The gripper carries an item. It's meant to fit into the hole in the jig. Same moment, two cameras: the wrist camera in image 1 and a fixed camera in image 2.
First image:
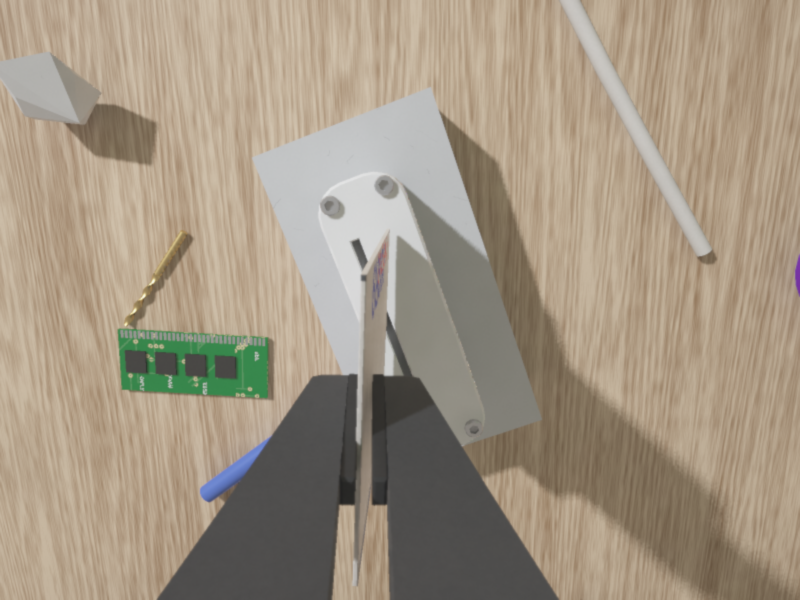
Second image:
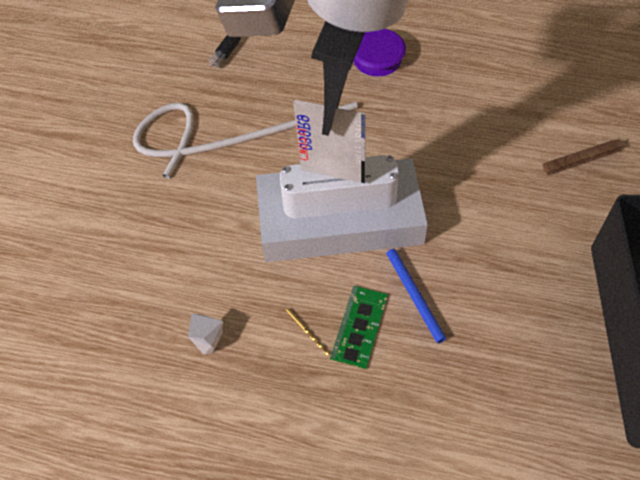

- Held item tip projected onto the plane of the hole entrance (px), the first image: (385, 310)
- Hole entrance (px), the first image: (386, 320)
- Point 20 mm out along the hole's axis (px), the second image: (336, 164)
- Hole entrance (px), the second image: (337, 179)
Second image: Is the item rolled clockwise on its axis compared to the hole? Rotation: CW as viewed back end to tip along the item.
Yes
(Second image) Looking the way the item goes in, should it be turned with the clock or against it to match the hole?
Against it
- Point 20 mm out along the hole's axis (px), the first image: (384, 338)
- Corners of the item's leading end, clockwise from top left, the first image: (386, 232), (389, 232), (383, 388), (381, 388)
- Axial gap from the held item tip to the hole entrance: 3.1 mm
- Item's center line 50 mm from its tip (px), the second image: (330, 138)
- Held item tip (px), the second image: (333, 176)
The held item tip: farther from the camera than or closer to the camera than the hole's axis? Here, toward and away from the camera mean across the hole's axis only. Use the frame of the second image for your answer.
Farther
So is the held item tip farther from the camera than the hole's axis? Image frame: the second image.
Yes
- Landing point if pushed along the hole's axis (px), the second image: (333, 178)
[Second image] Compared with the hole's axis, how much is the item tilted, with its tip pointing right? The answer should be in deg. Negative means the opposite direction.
1
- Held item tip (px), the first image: (385, 313)
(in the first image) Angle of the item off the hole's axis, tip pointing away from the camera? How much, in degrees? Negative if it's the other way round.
1
